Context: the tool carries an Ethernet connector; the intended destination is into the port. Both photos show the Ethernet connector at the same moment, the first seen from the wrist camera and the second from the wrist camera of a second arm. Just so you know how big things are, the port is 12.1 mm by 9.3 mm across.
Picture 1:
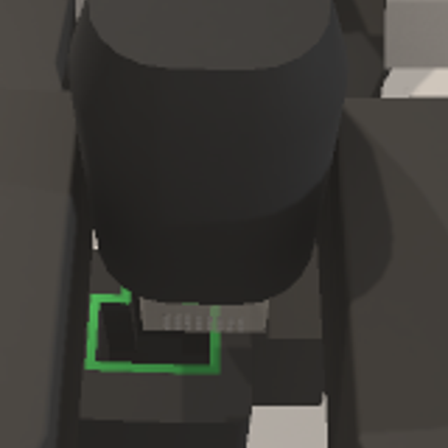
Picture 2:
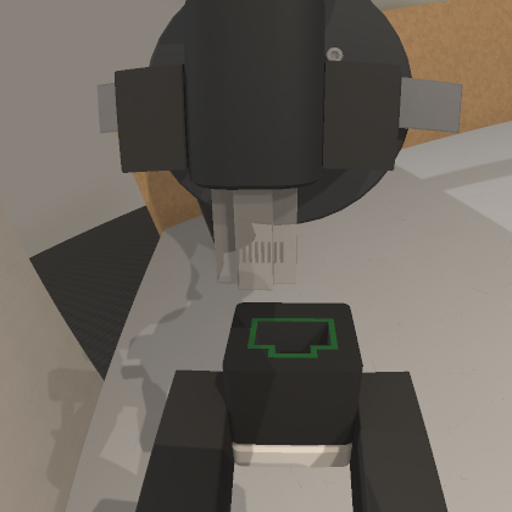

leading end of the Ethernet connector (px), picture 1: (204, 301)
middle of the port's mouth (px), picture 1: (153, 333)
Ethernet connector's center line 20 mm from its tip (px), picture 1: (205, 201)
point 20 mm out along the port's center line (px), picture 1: (145, 250)
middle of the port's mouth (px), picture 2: (292, 333)
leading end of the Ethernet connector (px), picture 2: (258, 274)
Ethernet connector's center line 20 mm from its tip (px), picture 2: (255, 143)
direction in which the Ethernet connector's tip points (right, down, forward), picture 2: [-0.01, 0.88, 0.47]
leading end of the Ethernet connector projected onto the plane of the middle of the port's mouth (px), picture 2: (260, 330)
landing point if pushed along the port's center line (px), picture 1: (203, 340)
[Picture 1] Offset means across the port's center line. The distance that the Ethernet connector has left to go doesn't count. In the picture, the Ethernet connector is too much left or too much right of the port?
Too much right
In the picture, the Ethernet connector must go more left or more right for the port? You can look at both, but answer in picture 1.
More left
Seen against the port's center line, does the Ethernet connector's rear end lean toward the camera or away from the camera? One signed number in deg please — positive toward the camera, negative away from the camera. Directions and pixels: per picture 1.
0
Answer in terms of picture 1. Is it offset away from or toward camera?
Toward
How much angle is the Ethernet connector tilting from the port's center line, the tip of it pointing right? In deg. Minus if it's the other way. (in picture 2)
0
